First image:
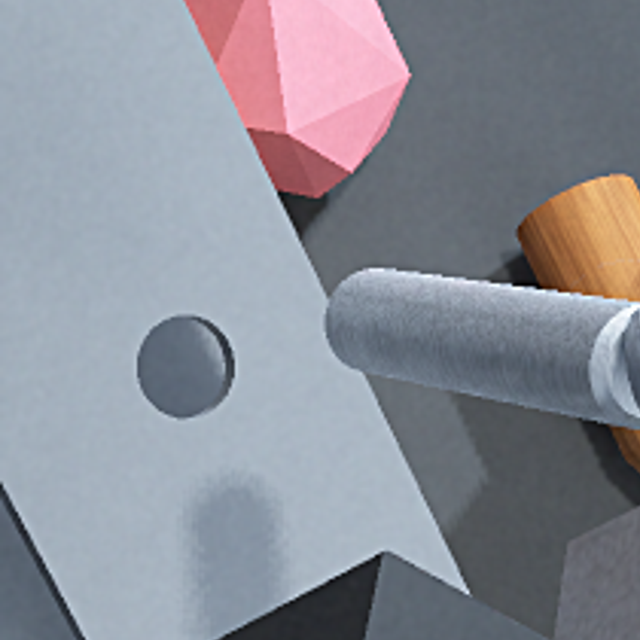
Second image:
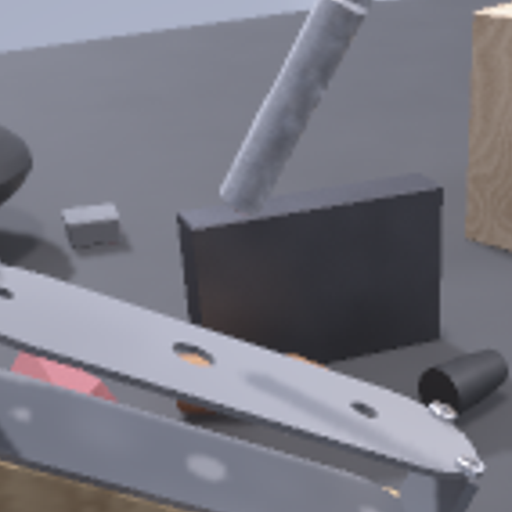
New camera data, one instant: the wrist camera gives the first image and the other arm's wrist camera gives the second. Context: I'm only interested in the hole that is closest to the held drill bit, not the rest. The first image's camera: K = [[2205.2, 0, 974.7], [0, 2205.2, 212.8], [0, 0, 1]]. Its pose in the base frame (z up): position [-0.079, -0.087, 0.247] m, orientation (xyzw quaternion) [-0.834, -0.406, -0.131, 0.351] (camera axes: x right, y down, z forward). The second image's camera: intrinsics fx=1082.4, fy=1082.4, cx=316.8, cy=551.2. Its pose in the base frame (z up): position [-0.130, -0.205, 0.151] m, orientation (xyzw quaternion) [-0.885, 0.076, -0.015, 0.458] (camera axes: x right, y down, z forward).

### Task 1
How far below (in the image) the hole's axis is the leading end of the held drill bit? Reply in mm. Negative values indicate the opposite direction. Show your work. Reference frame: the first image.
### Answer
Leading end at [369, 319], hole at [186, 366]
Gap along the axis ≈ 32.6 mm
Pushed straight in, it lands at [180, 342]
Its miss has a component of 24.9 px up in the image
Scale that way ≈ 10.65 px/mm
Offset = 24.9 / 10.65 = 2.3 mm
Final answer: -2.3
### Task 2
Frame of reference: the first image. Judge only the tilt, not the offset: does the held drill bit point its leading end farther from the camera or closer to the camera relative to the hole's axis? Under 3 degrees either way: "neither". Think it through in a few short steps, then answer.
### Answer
Leading end at [369, 319]
30 mm back along its center line: [554, 351]
If it were straight, that would be at [587, 293]
The difference has a component of 36.0 px closer to the camera
At about 10.98 px/mm, that's 36.0 / 10.98 = 3.3 mm
Its rear end leans asin(3.3 / 30) = 6° that way, so its leading end points farther from the camera
Final answer: Farther
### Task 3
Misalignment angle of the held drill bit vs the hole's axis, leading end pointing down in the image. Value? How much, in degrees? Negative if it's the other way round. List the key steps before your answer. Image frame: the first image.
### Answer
Leading end at [369, 319]
30 mm back along its center line: [554, 351]
If it were straight, that would be at [587, 293]
The difference has a component of 53.9 px down in the image
At about 13.48 px/mm, that's 53.9 / 13.48 = 4.0 mm
Its rear end leans asin(4.0 / 30) = 8° that way, so its leading end points up in the image
Final answer: -8
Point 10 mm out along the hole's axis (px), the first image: [240, 361]
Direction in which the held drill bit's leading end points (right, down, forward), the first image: [-0.66, -0.04, 0.75]
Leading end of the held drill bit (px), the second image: [238, 205]
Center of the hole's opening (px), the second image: [194, 354]
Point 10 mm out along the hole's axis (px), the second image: [210, 312]
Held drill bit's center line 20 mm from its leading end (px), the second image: [286, 113]
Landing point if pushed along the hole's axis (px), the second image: [183, 350]
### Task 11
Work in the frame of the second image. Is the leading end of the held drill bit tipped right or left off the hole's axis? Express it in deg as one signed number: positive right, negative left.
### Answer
-6
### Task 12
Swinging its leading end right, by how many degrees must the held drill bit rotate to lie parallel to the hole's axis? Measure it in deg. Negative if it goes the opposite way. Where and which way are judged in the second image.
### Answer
6
